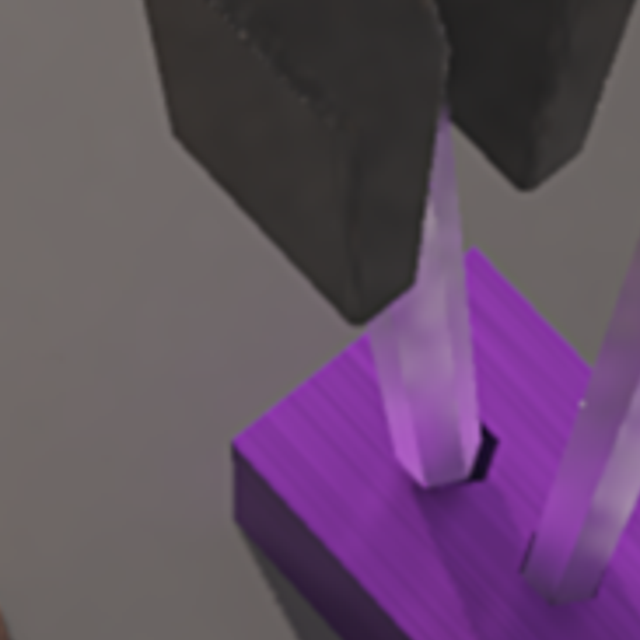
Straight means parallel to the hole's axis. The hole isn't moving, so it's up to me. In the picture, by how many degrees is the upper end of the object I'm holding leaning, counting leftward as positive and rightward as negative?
6°

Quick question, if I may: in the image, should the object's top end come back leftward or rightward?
It should come back 6° rightward.

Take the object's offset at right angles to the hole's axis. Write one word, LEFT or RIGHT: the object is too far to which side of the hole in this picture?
LEFT

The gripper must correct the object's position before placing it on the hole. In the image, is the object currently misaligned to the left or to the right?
To the left

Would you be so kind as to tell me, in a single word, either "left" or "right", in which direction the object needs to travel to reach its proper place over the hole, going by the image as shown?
right

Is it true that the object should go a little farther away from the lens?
Yes

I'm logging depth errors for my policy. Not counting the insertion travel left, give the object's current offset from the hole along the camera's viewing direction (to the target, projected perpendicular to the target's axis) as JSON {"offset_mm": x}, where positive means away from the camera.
{"offset_mm": -1.1}

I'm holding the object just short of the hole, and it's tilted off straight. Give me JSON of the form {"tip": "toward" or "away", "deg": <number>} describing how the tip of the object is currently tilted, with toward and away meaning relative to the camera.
{"tip": "away", "deg": 8}
